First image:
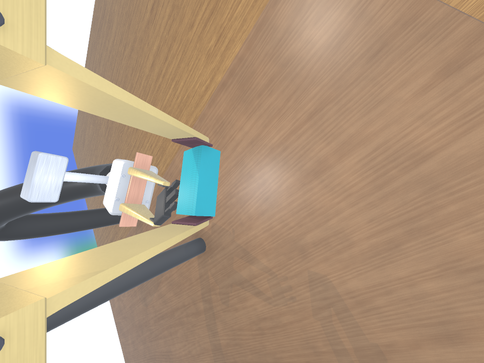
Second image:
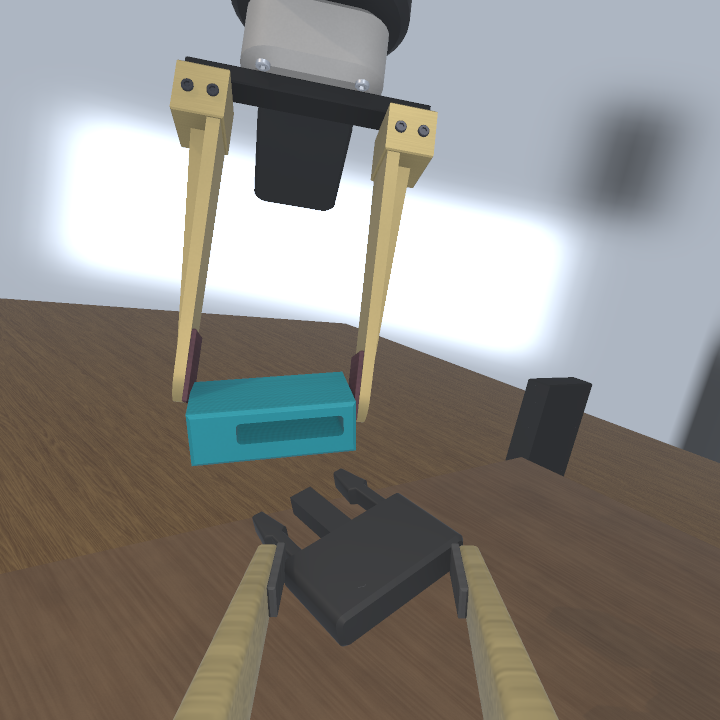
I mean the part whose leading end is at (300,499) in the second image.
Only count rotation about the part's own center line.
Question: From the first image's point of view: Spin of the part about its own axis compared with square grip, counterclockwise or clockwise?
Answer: clockwise
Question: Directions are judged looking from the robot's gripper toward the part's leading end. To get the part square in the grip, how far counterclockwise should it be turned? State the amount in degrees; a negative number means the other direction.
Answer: -9
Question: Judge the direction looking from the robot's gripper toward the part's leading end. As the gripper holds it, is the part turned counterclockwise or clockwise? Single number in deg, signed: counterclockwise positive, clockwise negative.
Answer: +9
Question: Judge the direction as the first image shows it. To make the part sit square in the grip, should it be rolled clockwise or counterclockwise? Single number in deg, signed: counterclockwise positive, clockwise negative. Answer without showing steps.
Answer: +9
